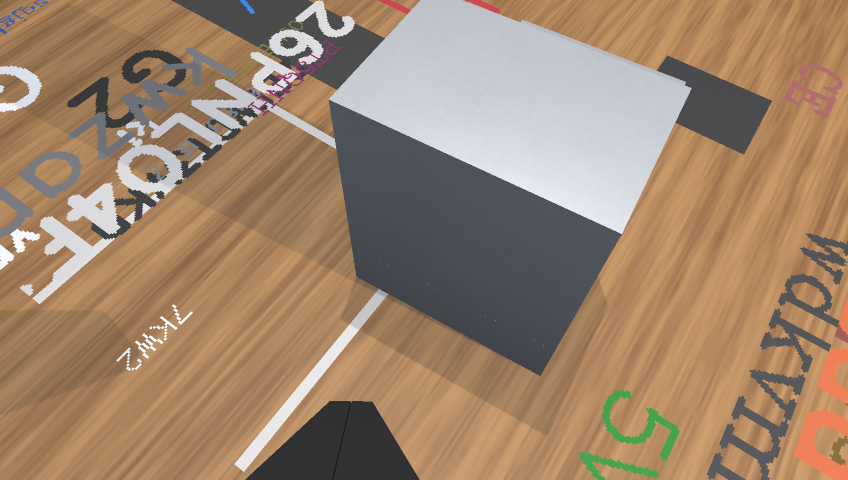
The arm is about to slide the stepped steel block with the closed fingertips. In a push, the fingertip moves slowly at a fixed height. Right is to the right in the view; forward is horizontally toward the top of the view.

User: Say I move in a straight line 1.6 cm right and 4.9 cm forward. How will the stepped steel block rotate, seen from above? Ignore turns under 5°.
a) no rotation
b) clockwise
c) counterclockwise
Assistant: b

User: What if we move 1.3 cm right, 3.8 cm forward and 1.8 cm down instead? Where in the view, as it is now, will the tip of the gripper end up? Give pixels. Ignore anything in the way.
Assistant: (424, 278)

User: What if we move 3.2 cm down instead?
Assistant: (363, 461)
